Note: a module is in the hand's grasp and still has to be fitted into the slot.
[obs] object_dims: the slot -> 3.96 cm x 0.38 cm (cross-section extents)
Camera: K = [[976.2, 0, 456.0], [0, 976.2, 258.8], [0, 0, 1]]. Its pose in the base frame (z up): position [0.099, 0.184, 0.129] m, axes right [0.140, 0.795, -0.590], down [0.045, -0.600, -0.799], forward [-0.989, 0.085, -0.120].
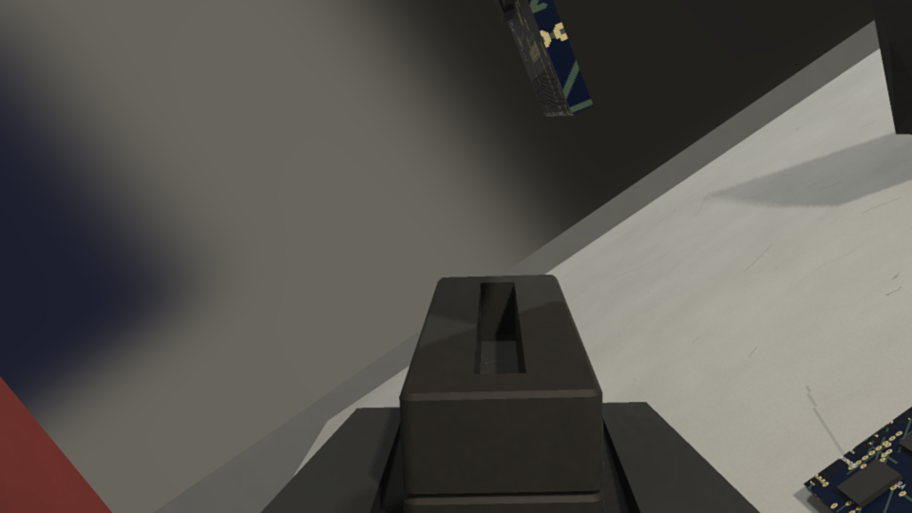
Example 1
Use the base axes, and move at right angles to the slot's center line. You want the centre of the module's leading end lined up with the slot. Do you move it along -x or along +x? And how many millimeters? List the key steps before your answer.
Move right ≈ -6.4 mm, along [0.21, 0.80, -0.56]
Move farther from the camera ≈ 0.3 mm, along [-0.97, 0.23, -0.05]
x: -6.4 × 0.21 + 0.3 × -0.97 = -1.6 mm
Final answer: 1.6 mm -x

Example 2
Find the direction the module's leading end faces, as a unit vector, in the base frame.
[-0.02, -0.24, -0.97]

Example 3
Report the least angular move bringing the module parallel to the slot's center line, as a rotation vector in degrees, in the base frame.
[-20, 4, -1]

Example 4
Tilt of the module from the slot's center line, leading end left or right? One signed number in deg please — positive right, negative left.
20
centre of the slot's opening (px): (498, 318)
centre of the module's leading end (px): (564, 113)
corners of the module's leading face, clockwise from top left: (544, 117), (558, 111), (594, 107), (572, 116)
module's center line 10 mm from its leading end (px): (522, 6)
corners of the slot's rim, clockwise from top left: (480, 282), (514, 282), (526, 373), (473, 374)
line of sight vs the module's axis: 89°
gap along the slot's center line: 18.5 mm
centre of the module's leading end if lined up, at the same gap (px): (492, 115)
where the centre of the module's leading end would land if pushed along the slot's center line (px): (567, 317)
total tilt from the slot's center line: 20°
